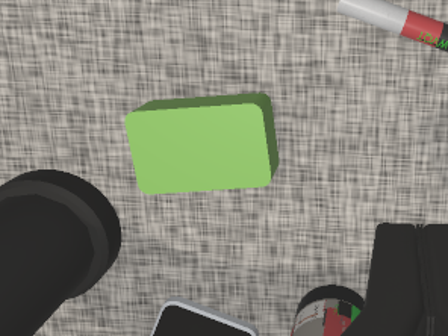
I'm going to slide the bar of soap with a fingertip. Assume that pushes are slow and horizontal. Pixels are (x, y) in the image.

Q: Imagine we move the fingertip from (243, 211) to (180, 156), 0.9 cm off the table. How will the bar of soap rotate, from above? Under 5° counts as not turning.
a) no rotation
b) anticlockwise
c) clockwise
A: c
